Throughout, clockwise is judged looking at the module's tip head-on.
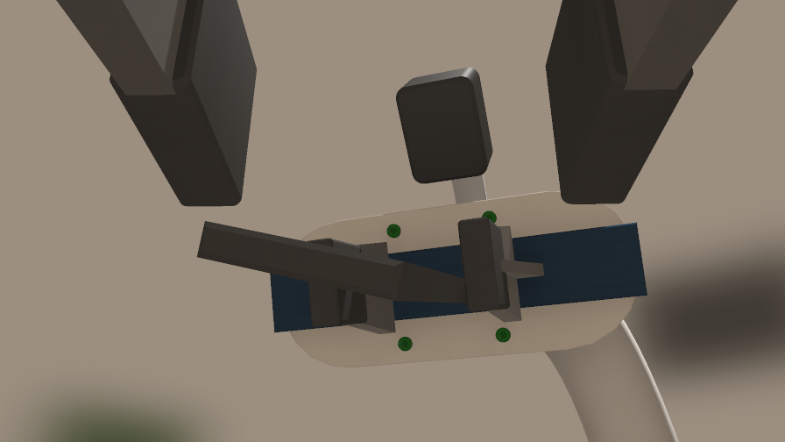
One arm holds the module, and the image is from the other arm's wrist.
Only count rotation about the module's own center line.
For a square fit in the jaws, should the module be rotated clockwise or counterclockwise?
counterclockwise
